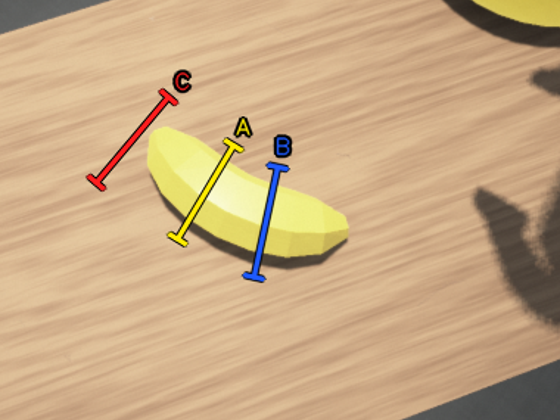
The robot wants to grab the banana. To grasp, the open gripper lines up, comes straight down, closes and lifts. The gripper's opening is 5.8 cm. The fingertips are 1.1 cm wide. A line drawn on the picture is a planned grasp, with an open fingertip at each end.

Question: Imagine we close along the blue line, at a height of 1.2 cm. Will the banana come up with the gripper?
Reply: Yes
